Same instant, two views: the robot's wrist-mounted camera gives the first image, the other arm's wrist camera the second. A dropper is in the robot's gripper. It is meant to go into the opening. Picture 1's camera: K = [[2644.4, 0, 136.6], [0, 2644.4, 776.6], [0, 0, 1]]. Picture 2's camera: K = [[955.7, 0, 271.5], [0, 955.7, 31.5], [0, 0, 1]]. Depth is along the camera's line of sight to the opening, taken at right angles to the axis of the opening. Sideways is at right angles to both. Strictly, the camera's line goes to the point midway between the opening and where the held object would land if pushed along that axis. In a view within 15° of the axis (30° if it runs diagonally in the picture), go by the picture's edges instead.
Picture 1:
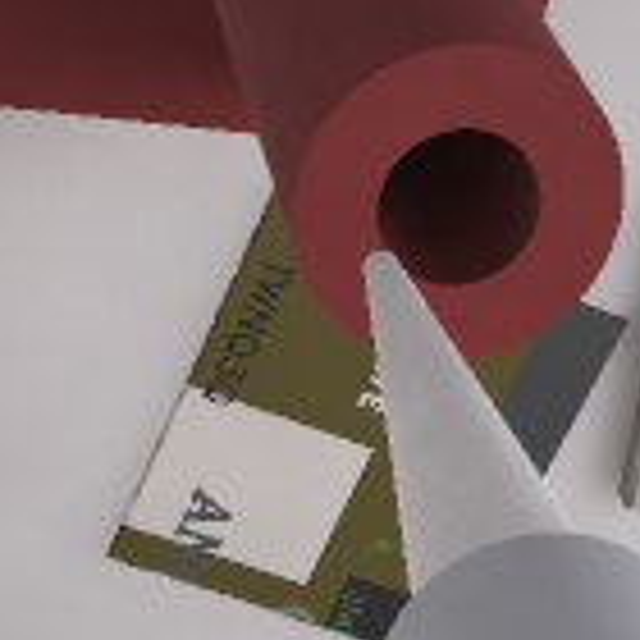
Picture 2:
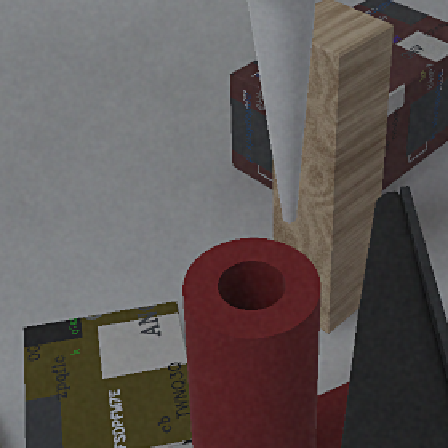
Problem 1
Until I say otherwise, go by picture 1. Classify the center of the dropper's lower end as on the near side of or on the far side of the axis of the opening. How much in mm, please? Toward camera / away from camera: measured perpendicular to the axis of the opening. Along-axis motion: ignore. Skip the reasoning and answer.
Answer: Near side, 4.0 mm
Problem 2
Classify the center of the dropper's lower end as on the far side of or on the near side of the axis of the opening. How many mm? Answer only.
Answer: Near side, 4.0 mm
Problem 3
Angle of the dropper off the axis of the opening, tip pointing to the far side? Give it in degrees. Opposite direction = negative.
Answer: -2.5
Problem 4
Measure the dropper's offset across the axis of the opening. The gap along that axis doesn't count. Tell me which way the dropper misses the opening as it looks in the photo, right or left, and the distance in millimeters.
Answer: Left, 6.8 millimeters
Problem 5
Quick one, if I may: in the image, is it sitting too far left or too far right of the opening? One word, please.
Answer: left
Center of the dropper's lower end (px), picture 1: (380, 266)
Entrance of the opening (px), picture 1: (458, 208)
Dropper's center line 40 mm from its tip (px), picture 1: (493, 563)
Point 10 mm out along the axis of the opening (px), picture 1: (483, 261)
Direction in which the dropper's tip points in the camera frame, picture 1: [-0.09, -0.59, 0.80]
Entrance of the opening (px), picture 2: (251, 284)
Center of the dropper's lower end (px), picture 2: (289, 218)
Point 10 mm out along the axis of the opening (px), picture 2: (251, 243)
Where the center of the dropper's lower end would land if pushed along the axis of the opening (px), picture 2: (289, 269)
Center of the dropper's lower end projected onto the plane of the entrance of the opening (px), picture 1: (355, 201)
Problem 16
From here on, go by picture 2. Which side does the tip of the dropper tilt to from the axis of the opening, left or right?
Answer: Right
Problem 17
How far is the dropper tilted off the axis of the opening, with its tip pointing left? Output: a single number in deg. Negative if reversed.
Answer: -2.1
